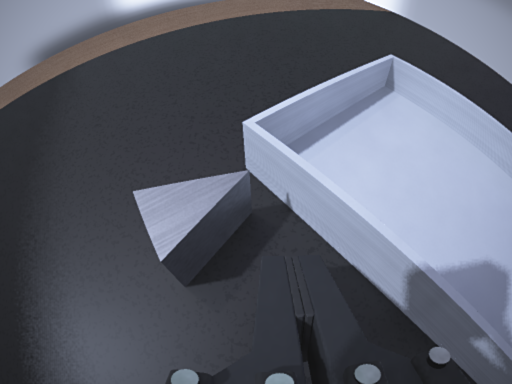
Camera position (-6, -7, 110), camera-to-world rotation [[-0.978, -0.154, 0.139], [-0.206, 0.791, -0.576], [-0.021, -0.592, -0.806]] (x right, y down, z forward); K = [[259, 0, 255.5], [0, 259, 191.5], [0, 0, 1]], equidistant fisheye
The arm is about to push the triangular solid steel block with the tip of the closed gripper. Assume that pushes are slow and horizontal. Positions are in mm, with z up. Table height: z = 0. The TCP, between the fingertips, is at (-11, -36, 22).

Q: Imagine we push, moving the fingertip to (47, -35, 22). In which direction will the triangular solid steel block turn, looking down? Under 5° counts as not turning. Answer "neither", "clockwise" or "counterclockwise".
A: clockwise
